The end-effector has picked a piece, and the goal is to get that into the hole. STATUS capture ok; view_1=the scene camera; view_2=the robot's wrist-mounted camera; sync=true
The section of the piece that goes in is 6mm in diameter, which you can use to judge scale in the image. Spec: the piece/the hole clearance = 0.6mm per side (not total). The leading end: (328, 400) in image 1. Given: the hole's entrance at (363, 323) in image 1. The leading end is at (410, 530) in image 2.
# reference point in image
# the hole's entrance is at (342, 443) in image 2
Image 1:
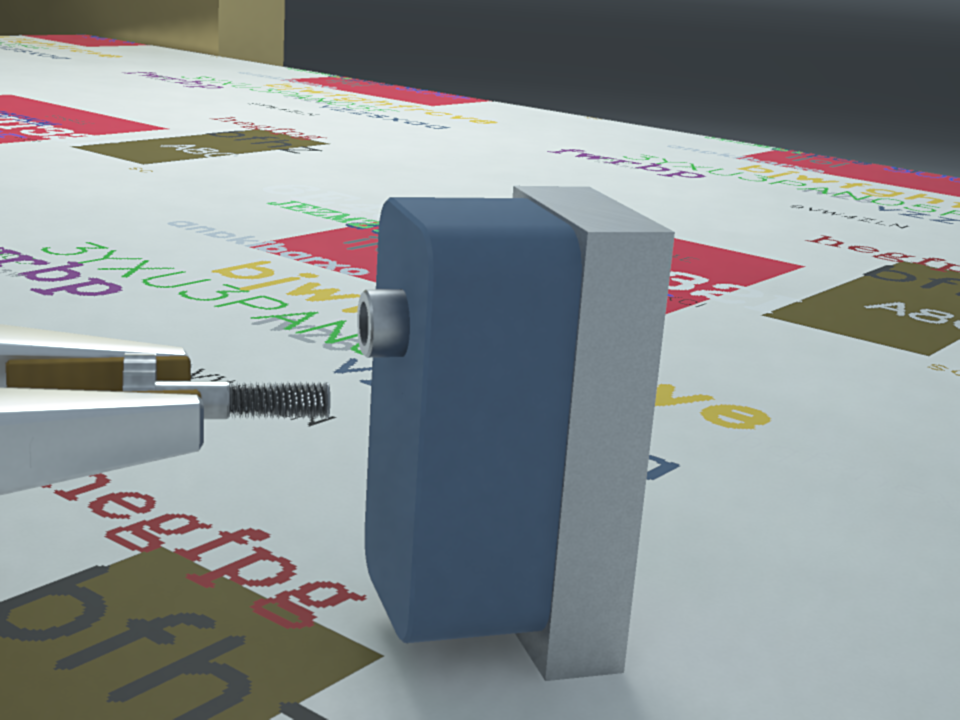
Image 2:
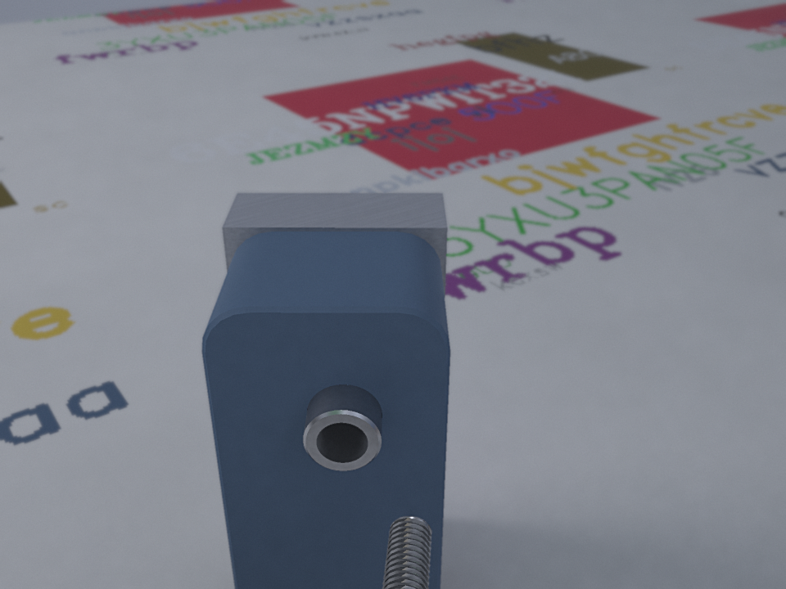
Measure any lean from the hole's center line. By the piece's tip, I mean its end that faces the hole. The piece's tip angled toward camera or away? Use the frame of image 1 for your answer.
toward
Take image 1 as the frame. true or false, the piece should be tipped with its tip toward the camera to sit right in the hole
false
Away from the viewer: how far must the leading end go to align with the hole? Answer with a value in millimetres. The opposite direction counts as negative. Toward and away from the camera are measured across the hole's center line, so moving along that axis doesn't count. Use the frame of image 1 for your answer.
6.1
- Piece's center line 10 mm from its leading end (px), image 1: (263, 400)
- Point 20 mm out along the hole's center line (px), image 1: (239, 326)
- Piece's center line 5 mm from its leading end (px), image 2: (408, 558)
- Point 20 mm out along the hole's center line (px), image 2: (332, 553)
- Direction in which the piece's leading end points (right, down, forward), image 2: [0.09, -0.49, 0.87]
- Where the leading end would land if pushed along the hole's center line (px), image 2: (409, 493)
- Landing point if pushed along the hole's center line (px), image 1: (374, 398)
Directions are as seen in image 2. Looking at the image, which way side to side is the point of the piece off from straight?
Right
